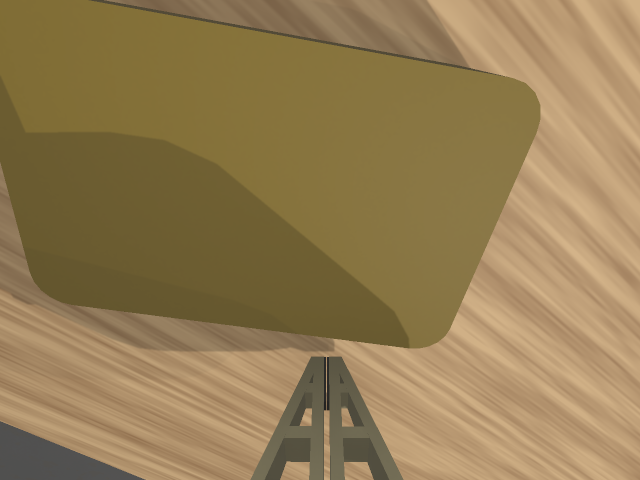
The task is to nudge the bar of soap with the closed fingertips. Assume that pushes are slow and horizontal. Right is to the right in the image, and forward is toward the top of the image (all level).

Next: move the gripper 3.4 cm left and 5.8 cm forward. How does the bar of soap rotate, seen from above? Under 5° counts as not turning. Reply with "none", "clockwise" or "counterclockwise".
clockwise

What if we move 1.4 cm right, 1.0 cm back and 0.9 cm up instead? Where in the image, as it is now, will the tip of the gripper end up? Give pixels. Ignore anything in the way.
(374, 407)

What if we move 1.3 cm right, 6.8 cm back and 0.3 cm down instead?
(357, 476)

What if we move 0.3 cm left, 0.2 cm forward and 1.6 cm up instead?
(317, 402)

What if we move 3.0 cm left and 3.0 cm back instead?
(240, 422)
